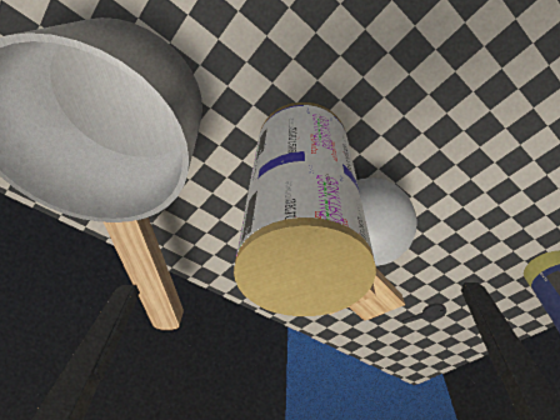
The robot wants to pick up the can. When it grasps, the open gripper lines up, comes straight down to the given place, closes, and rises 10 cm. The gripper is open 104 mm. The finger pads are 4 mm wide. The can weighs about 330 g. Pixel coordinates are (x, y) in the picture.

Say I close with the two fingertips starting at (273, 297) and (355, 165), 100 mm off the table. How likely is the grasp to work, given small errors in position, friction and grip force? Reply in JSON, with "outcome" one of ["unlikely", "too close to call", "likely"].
{"outcome": "likely"}
